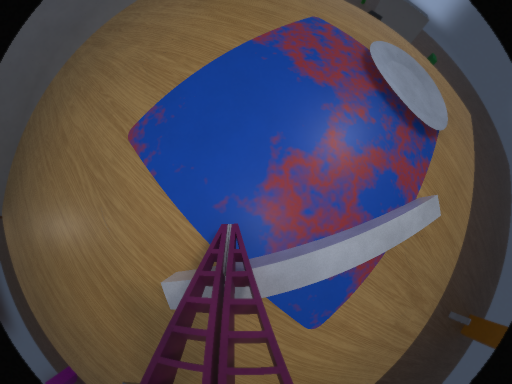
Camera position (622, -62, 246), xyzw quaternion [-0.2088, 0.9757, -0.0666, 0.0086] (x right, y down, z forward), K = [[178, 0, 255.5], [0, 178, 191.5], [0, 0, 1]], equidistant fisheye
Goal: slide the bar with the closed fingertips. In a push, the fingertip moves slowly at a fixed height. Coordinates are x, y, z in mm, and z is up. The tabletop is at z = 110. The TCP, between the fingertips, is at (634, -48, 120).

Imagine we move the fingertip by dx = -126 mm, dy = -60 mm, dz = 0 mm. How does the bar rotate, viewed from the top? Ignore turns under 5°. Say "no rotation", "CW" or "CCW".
no rotation

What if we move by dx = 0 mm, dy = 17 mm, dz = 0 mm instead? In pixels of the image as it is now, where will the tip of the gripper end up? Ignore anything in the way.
(220, 247)

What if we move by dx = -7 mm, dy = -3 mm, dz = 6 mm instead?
(240, 226)

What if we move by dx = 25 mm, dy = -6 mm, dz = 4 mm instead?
(201, 203)
